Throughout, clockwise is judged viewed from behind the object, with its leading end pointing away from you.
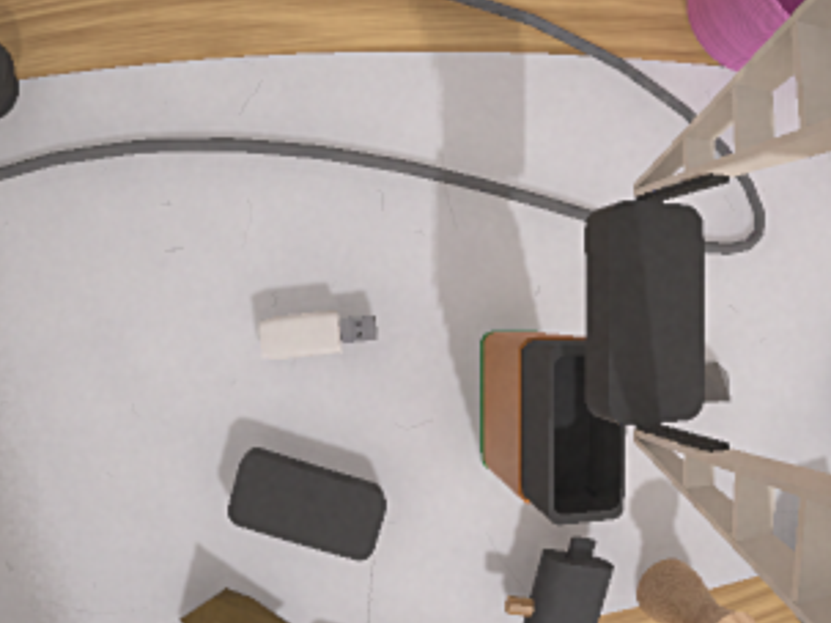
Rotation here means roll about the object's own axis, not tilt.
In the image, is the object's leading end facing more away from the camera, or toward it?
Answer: away
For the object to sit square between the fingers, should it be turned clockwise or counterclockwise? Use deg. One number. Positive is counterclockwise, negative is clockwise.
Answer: 0
